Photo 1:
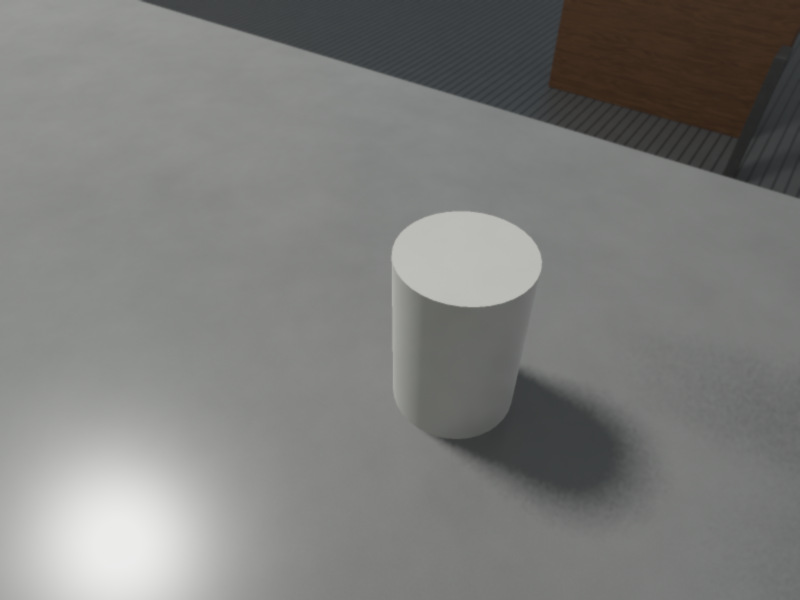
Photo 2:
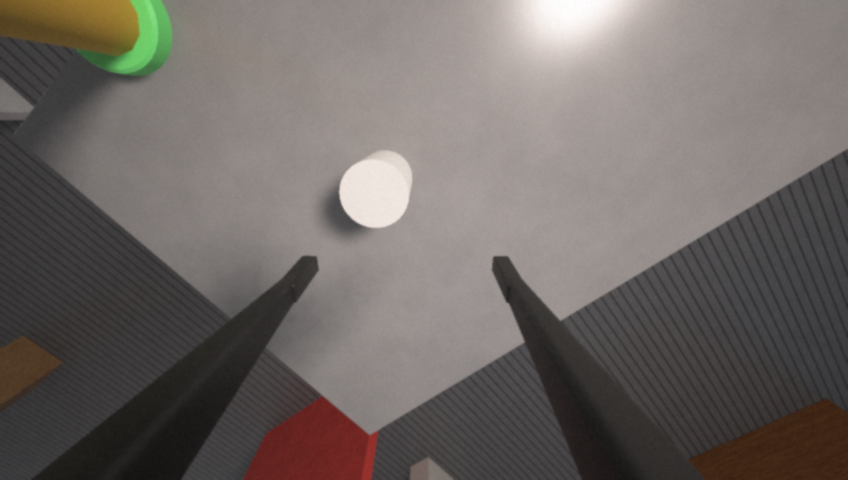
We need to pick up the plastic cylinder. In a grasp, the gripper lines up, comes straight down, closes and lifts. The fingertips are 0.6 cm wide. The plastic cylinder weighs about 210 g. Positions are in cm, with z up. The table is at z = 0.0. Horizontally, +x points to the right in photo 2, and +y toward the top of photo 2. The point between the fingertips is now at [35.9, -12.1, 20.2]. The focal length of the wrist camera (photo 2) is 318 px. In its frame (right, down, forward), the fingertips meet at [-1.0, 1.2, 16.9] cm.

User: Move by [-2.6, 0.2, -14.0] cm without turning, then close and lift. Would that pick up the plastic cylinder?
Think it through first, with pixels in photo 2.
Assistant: Open fingertips: [337, 198] and [434, 199]
Their height above the table: 6.2 cm
Way in: clear.
The fingers overlap it by 2.4 cm from their tips.
Width at the pads: 5.7 cm
Once gripped, the pads press on it about 15° from head-on.
Weight: about 210 g
Center of mass: [380, 185], 0.9 cm horizontally from the middle of where it's gripped
The pads can hold that.
Answer: Yes.
